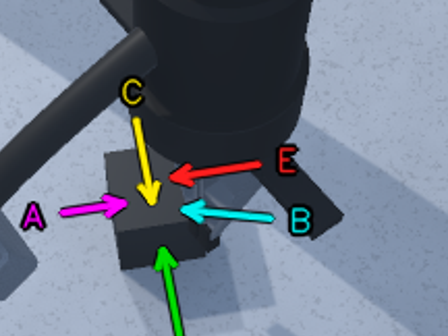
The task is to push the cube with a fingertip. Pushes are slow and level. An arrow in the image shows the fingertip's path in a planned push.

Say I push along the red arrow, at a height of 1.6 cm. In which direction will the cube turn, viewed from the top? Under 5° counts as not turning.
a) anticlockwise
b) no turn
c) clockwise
a
